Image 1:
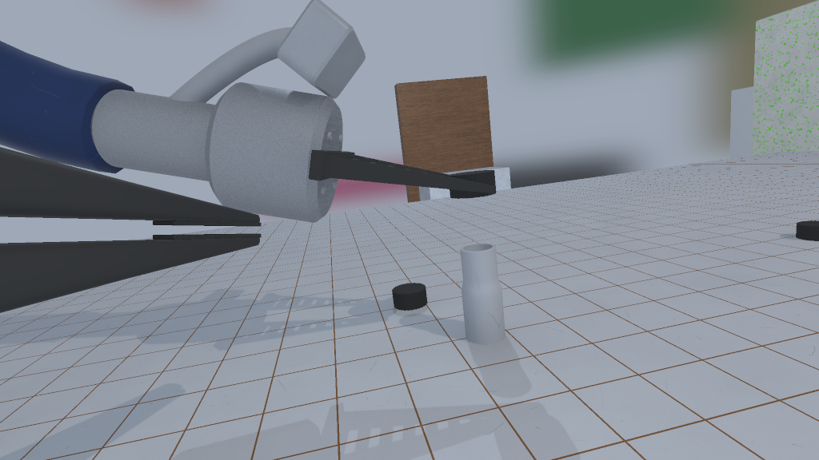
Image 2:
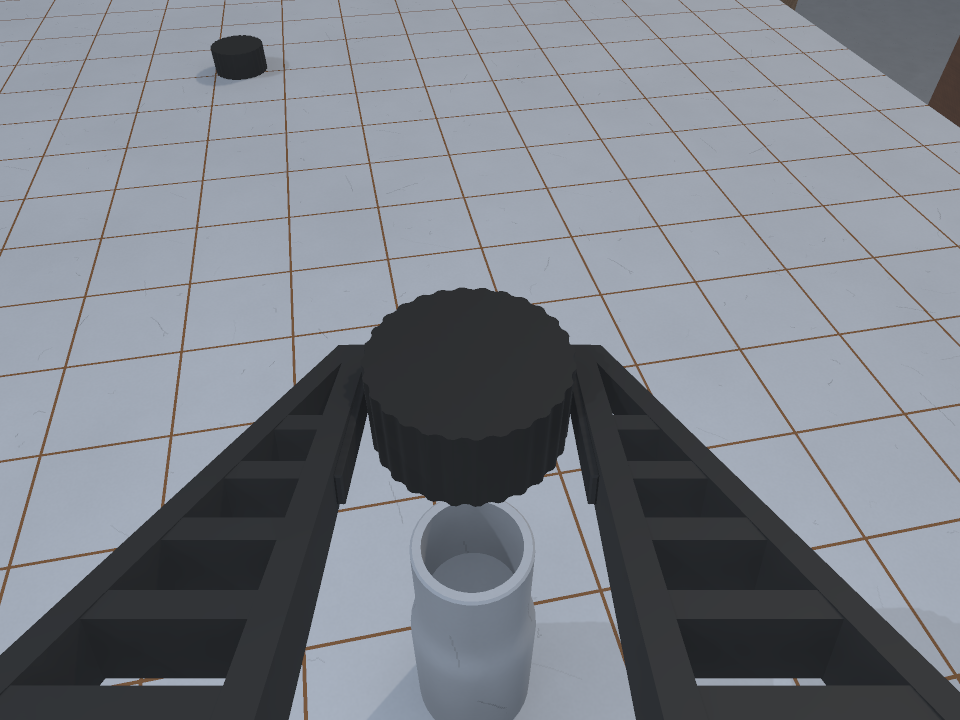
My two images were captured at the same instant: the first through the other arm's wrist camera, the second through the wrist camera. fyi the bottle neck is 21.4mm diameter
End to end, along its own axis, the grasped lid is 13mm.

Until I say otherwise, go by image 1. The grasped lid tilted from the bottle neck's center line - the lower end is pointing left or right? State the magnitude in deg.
0 degrees
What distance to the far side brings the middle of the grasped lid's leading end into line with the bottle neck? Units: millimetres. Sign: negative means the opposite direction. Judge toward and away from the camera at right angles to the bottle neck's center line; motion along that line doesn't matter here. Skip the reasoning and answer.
-0.1
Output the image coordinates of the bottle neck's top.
[477, 247]
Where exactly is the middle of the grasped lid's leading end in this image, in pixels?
[473, 195]
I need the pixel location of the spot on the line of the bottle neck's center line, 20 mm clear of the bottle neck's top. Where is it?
[475, 214]
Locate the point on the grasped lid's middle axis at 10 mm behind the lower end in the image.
[471, 178]
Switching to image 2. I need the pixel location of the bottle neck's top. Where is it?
[472, 544]
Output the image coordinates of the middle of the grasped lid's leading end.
[469, 423]
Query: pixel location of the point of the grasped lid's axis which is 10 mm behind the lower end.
[468, 373]
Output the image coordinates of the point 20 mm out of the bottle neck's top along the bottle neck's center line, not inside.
[471, 474]
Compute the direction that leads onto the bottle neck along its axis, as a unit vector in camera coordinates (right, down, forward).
[0.00, 0.71, 0.71]
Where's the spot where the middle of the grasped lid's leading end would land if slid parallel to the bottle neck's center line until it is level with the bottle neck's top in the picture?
[471, 545]
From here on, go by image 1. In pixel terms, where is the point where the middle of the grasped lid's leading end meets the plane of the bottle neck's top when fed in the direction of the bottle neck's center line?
[477, 247]
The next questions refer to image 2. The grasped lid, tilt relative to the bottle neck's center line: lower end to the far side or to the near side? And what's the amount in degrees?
0 degrees
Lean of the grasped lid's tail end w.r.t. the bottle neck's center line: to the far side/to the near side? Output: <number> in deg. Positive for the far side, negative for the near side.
0
